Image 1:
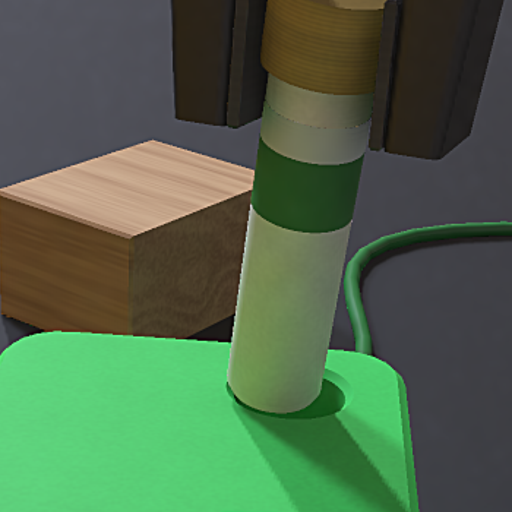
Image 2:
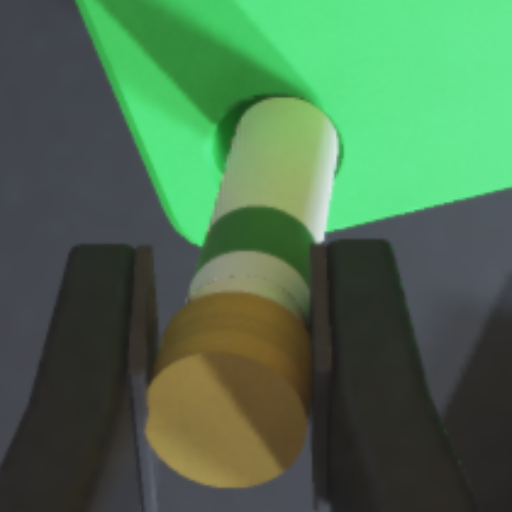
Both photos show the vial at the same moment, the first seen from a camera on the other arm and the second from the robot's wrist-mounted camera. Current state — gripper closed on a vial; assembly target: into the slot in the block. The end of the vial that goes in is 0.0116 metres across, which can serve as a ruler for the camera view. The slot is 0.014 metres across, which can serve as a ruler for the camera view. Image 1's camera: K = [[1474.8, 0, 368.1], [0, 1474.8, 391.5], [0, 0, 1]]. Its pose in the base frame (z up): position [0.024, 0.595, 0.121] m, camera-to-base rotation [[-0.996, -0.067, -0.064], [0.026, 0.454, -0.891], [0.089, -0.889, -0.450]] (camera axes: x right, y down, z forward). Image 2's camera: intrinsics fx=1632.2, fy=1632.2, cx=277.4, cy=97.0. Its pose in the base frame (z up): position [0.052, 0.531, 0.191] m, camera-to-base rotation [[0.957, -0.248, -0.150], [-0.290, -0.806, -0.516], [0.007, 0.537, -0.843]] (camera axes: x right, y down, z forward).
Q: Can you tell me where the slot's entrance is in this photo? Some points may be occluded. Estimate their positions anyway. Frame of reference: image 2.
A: (273, 152)

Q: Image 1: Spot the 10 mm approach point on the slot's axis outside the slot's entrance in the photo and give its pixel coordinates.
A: (295, 315)

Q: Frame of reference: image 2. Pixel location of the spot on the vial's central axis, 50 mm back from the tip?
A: (226, 409)

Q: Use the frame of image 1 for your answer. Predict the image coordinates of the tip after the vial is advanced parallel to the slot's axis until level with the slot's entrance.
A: (272, 394)

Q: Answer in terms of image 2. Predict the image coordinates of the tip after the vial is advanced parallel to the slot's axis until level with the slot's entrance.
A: (286, 134)

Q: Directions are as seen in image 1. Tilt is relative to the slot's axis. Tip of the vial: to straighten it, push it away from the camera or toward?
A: Toward

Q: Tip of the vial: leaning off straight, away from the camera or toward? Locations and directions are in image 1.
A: Away

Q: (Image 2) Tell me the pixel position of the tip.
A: (286, 139)

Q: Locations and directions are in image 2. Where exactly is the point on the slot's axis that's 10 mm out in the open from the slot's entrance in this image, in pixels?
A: (274, 204)

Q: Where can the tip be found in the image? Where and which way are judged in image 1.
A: (273, 387)

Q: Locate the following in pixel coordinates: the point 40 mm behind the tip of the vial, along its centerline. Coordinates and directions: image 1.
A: (321, 87)

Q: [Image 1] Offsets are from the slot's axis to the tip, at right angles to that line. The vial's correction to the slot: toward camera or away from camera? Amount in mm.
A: Away from camera, 1.9 mm.

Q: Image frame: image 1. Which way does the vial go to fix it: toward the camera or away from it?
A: Away from the camera, 1.9 mm.

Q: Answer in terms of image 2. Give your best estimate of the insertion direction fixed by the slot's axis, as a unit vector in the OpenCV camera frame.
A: [-0.01, -0.54, 0.84]

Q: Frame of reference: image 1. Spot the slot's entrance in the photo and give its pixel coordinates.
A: (290, 389)

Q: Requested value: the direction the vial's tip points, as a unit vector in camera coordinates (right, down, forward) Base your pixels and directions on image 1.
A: [-0.17, 0.81, 0.57]
